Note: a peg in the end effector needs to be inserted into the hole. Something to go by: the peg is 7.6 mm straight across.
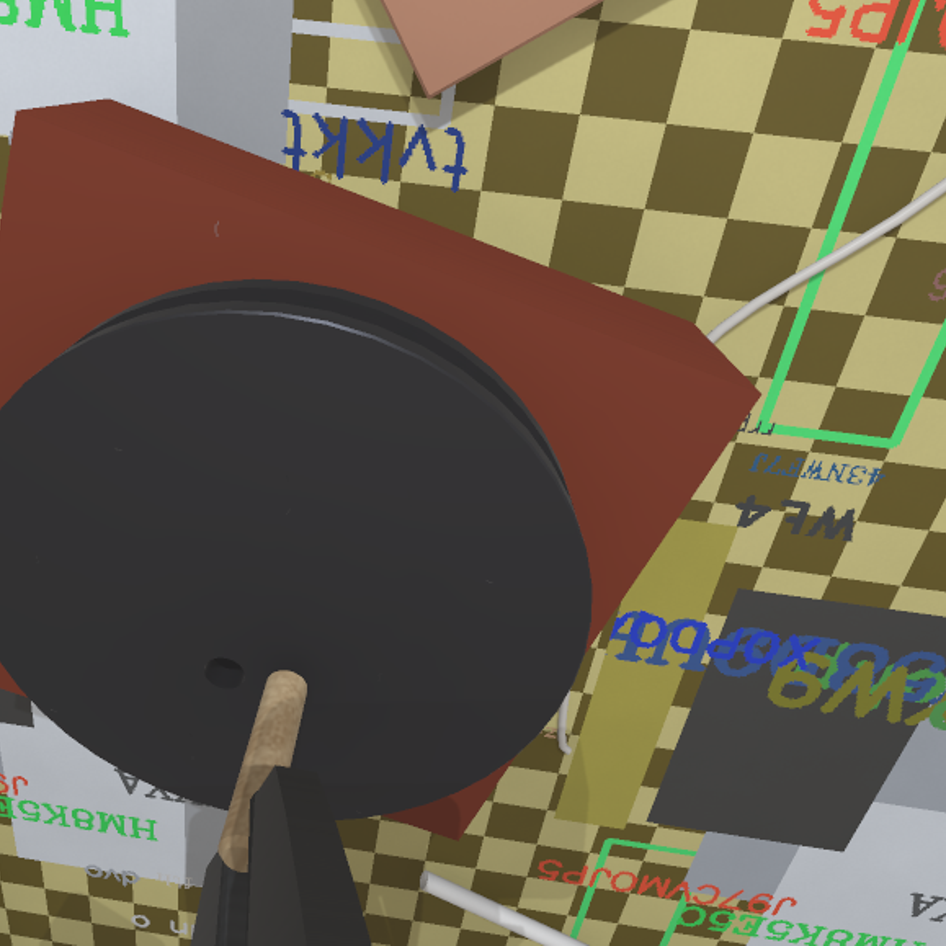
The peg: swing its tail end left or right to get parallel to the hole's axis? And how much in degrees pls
1° right
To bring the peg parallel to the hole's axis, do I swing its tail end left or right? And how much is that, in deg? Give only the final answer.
1° right
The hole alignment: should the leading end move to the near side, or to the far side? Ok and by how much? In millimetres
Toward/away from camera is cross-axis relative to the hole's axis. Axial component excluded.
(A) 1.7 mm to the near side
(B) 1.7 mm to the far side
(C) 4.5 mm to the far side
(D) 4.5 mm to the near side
C
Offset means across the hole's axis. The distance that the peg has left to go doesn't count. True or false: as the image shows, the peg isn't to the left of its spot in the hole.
True
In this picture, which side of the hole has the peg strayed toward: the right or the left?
It has strayed toward the right.
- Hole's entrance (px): [224, 673]
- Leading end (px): [288, 682]
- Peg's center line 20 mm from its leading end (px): [261, 784]
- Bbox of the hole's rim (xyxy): [204, 657, 244, 688]
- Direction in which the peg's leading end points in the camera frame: [0.11, -0.38, 0.92]
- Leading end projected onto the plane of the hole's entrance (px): [290, 673]
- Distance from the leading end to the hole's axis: 12.6 mm
